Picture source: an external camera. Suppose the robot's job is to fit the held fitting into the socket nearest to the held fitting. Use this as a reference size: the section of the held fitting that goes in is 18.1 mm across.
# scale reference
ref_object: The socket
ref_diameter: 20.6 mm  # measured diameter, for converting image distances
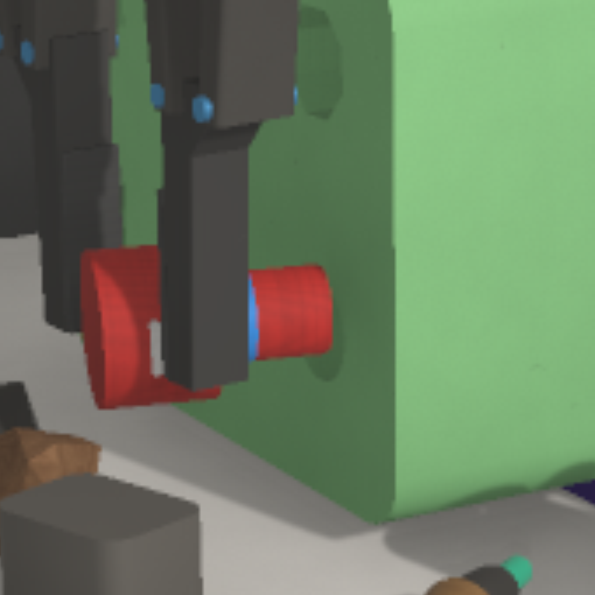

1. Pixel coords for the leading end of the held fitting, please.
(323, 308)
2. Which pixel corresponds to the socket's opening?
(319, 331)
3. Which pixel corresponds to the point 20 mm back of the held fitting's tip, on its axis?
(225, 317)
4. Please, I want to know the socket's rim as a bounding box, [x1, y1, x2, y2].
[295, 281, 344, 380]
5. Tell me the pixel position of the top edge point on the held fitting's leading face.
(319, 265)
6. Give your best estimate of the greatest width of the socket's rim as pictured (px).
101
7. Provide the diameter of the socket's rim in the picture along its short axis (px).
46
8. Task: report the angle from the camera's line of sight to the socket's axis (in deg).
63
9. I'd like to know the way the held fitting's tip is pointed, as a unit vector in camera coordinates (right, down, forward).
[0.99, -0.10, 0.13]
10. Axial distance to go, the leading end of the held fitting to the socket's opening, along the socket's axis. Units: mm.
2.5 mm
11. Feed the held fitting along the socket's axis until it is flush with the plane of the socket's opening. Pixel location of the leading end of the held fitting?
(335, 306)
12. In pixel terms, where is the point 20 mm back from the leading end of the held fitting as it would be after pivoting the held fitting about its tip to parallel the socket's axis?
(234, 324)
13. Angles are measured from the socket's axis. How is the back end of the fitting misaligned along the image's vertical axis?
Tilted up
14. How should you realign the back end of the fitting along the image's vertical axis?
Tilt it down
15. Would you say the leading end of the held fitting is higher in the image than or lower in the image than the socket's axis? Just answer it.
Higher
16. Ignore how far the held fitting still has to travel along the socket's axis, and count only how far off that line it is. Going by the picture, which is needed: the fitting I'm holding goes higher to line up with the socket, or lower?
lower
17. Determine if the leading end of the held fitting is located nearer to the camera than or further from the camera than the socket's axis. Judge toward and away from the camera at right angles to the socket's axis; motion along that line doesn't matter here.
Nearer
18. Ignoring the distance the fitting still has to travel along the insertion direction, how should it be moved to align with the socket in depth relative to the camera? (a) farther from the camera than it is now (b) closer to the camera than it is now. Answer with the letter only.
a
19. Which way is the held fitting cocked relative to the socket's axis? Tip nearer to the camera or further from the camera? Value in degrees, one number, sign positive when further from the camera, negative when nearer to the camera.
-16
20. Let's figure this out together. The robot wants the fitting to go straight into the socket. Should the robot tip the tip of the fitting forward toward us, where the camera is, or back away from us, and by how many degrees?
Back away from us, 16 degrees.
